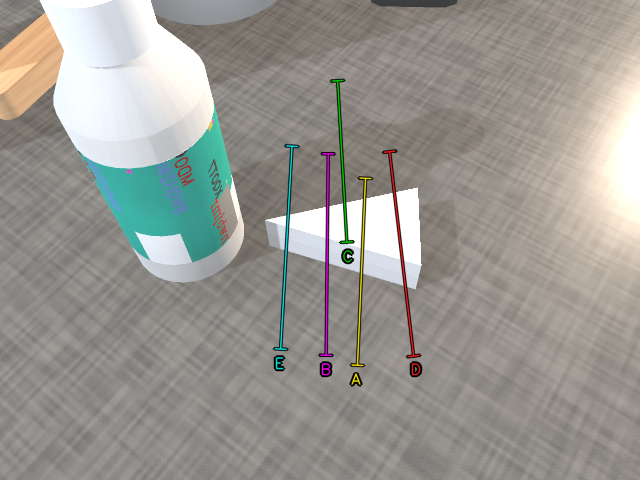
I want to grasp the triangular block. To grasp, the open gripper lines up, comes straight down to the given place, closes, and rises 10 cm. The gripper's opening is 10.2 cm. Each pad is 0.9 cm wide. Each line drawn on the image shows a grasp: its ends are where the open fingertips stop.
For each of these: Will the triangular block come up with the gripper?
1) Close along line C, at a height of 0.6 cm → No.
